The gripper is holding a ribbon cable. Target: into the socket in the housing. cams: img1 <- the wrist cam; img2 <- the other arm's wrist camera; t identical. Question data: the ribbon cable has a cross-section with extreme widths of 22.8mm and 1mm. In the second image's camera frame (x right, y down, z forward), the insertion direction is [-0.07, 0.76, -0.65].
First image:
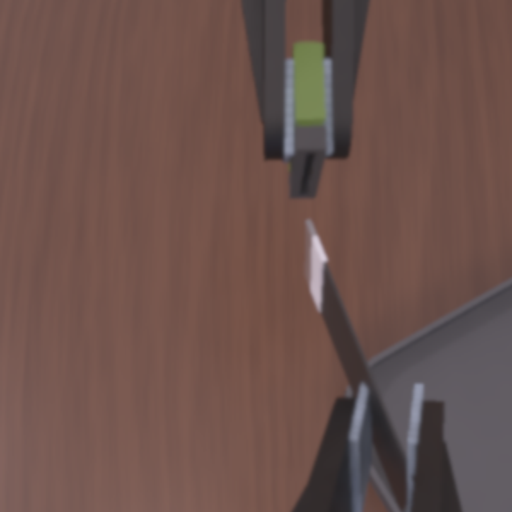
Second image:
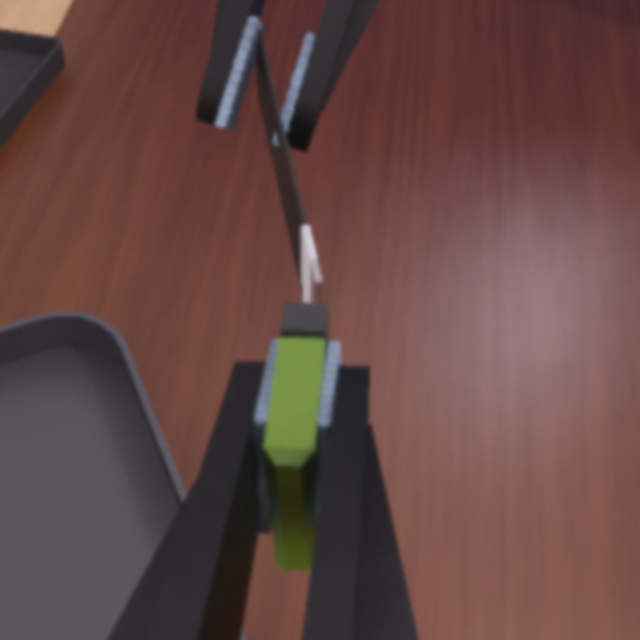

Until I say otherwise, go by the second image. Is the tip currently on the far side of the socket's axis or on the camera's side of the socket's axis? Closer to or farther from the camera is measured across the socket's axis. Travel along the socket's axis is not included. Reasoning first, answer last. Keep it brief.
The second image: tip at (318, 320), socket at (308, 370)
The first image: tip at (307, 248), socket at (306, 175)
Let g be the gap along the axis, d the offset away from the second image's camera, and s the offset to the right in the second image
s ≈ 0.6 mm
In the second image it looks 7.9 mm out along the axis: 0.76 g - 0.65 d = 7.9
In the first image it looks 15.3 mm out along the axis: 0.93 g + 0.37 d = 15.3
Solving: g = 14.5 mm, d = 4.8 mm
Answer: far side
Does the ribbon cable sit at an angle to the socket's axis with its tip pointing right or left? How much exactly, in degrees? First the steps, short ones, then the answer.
Tip at (318, 320)
50 mm back along its center line: (262, 81)
If it were straight, that would be at (338, 127)
The difference has a component of 78.5 px left
At about 5.49 px/mm, that's 78.5 / 5.49 = 14.3 mm
Its rear end leans asin(14.3 / 50) = 17° that way, so its tip points right
Answer: 17° right
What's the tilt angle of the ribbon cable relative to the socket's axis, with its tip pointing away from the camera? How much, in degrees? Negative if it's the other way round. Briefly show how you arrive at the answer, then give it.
Tip at (318, 320)
50 mm back along its center line: (262, 81)
If it were straight, that would be at (338, 127)
The difference has a component of 48.3 px towards the camera
At about 4.41 px/mm, that's 48.3 / 4.41 = 11.0 mm
Its rear end leans asin(11.0 / 50) = 13° that way, so its tip points away from the camera
Answer: 13
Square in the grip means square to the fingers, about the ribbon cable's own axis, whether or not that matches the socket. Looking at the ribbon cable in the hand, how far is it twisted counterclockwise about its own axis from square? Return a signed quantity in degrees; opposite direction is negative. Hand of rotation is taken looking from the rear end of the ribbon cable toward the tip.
-10
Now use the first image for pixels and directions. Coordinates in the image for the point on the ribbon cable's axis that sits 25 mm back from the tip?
(348, 352)
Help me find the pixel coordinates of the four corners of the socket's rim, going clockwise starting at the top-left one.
(306, 153), (315, 153), (306, 195), (299, 195)
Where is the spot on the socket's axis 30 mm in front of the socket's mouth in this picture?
(313, 316)
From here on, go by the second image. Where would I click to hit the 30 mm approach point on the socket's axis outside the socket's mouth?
(324, 229)
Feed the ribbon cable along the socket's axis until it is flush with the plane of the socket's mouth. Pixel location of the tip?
(310, 392)
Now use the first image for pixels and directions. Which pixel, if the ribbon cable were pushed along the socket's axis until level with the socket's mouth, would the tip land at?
(304, 184)
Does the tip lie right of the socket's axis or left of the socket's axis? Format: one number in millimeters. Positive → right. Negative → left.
-0.5
